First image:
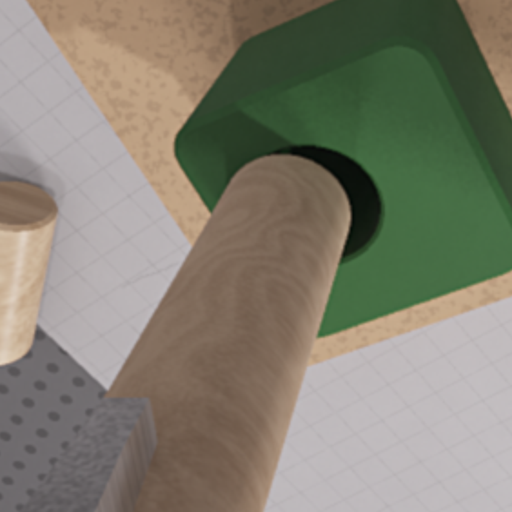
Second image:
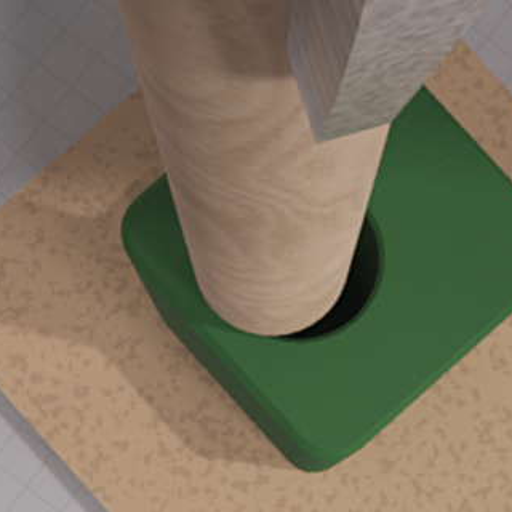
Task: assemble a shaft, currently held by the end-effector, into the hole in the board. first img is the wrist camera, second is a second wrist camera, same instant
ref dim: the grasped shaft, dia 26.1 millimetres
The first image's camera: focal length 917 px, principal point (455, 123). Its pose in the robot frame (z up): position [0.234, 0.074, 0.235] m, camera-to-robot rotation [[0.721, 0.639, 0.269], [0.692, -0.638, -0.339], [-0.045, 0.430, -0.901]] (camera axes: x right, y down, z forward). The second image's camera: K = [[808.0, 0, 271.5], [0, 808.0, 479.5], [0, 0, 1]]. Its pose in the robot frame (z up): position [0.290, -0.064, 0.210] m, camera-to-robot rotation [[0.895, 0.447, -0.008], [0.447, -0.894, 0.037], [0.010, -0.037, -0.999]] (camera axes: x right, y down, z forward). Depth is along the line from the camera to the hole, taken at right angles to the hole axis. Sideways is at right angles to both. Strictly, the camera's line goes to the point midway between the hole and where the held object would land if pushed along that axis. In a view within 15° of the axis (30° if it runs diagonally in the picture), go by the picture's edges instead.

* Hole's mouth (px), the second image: (298, 257)
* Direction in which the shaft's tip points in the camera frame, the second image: [0.00, 0.07, 1.00]
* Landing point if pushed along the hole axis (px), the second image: (271, 264)
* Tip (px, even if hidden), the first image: (289, 207)
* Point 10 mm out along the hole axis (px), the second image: (301, 237)
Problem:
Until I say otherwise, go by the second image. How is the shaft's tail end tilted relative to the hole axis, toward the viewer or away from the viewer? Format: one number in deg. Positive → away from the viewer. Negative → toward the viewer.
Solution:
2
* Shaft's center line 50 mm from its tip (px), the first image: (222, 360)
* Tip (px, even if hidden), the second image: (271, 263)
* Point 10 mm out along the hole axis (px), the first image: (304, 233)
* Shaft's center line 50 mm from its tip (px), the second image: (270, 109)
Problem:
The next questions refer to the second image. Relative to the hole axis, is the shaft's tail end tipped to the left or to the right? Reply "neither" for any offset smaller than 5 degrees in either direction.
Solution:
neither
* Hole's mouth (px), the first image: (313, 207)
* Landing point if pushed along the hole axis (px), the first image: (289, 205)
